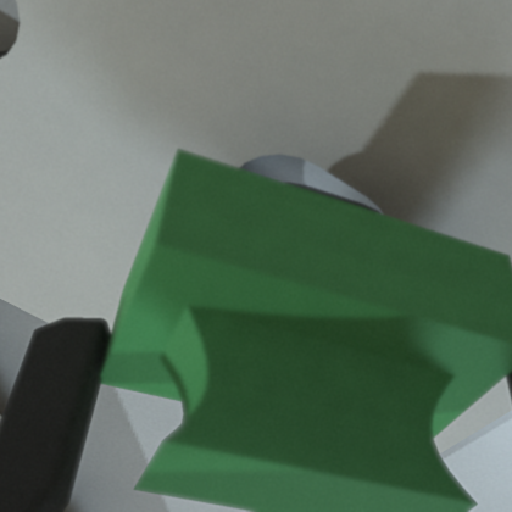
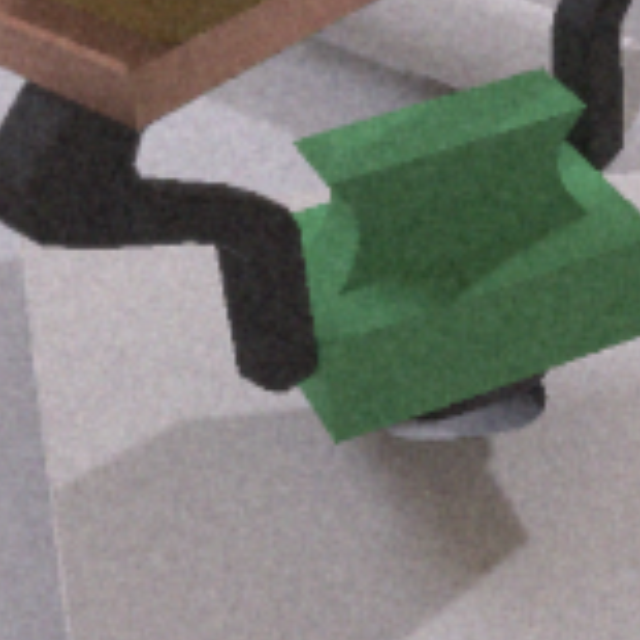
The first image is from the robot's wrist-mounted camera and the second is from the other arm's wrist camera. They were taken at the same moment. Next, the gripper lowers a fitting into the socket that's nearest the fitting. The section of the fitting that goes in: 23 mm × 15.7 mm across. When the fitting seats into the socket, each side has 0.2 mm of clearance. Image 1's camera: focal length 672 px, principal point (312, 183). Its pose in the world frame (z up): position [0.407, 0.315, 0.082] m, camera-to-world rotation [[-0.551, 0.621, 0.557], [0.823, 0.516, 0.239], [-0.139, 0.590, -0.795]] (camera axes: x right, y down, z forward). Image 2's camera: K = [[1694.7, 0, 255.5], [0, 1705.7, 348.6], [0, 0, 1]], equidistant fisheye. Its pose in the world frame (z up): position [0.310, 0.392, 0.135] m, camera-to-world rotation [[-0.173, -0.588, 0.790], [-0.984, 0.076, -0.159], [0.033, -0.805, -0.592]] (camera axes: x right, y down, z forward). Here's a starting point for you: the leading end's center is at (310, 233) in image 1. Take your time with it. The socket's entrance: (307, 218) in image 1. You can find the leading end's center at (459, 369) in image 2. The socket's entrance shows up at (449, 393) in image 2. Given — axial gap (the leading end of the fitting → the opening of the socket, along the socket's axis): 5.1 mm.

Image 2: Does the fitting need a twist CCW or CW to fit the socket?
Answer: It needs a 10° twist CW.

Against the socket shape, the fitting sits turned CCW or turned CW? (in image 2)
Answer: CCW

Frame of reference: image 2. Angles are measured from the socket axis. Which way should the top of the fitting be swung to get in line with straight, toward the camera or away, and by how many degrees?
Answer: Away from the camera, 3°

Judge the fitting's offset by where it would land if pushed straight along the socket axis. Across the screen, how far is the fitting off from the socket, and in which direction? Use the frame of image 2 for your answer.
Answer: 0.8 mm to the right

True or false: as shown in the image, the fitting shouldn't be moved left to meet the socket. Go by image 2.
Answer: False

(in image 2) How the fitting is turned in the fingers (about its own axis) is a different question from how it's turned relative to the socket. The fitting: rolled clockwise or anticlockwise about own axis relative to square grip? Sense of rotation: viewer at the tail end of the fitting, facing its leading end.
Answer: clockwise

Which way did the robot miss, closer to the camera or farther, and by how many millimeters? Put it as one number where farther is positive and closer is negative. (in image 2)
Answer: -2.1 mm

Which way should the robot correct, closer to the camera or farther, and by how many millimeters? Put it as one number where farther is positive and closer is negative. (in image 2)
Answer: +2.1 mm
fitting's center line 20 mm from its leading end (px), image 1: (309, 374)
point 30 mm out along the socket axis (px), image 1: (263, 411)
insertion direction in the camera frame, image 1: [0.14, -0.59, 0.80]
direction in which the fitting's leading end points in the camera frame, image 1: [0.01, -0.68, 0.74]
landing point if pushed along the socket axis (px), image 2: (455, 404)
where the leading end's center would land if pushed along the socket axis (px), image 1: (316, 208)
